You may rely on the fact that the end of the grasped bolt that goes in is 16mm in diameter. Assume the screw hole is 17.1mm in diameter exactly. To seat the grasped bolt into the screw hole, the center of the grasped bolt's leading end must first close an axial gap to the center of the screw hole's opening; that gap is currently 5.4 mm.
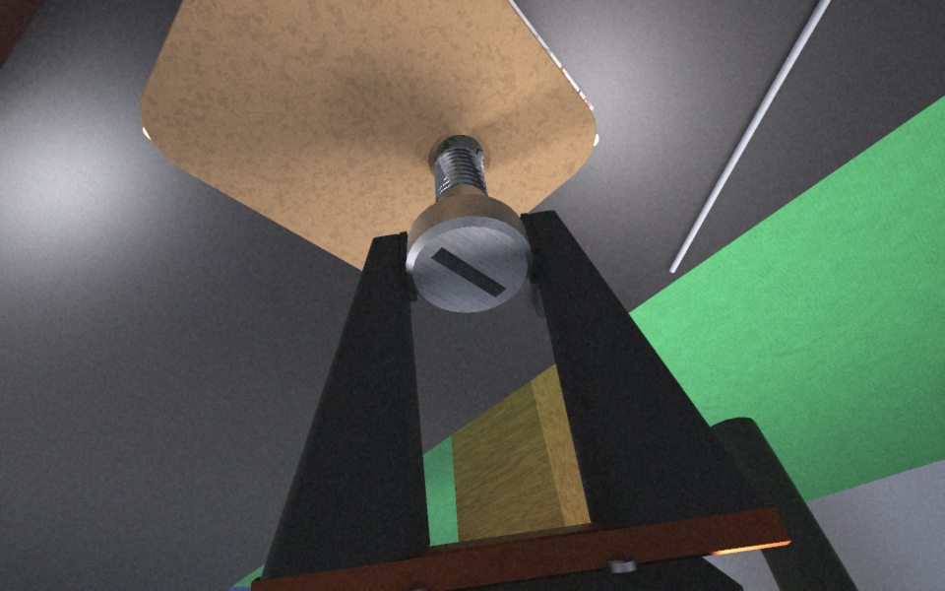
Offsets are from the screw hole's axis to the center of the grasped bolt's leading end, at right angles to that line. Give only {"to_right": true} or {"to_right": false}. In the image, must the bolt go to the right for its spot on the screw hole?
{"to_right": true}
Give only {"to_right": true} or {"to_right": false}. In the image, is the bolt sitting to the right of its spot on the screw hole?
{"to_right": false}
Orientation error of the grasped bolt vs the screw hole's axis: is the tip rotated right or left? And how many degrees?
Right, 1.3°
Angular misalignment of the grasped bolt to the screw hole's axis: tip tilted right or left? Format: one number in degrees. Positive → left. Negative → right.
-1.3
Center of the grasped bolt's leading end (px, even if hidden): (458, 168)
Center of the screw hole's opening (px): (459, 160)
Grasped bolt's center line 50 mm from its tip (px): (470, 270)
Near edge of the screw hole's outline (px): (455, 136)
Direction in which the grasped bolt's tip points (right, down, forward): [-0.08, -0.71, 0.70]
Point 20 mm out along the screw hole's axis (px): (465, 192)
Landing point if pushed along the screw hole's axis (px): (457, 160)
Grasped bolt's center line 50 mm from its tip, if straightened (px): (475, 271)
